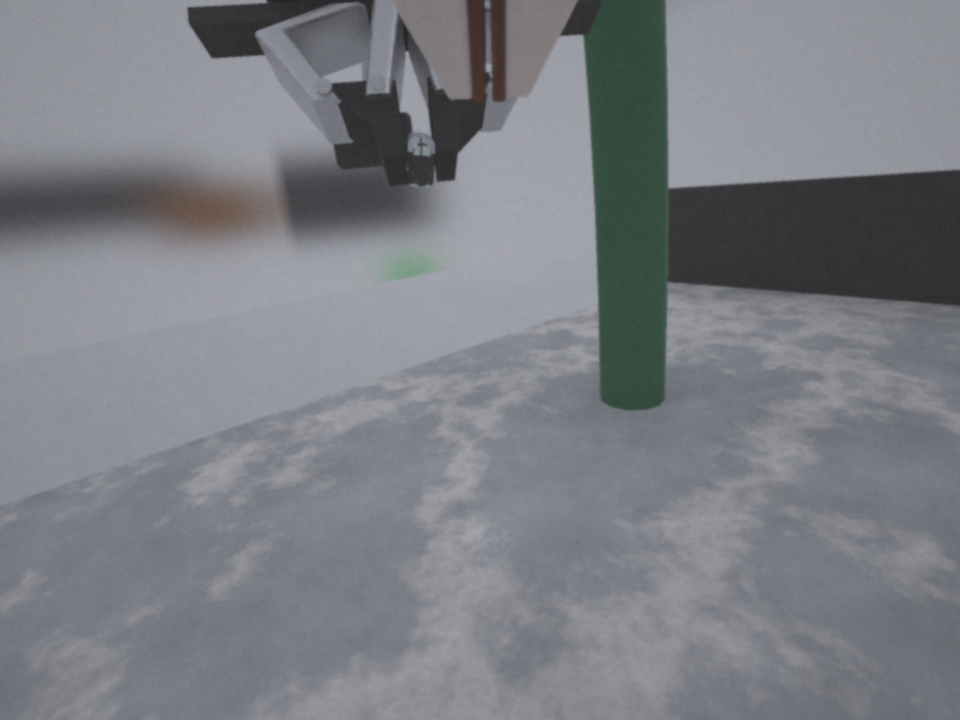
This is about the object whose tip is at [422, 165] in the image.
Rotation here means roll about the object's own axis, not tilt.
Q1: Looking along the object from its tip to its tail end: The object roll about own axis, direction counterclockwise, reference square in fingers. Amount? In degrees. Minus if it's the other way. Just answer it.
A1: -9

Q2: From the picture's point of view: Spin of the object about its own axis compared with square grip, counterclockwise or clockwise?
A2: clockwise

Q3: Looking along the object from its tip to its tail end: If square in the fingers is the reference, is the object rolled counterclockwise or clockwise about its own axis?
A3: clockwise

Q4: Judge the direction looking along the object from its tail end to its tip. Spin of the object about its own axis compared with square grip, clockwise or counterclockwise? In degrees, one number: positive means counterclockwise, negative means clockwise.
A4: 9
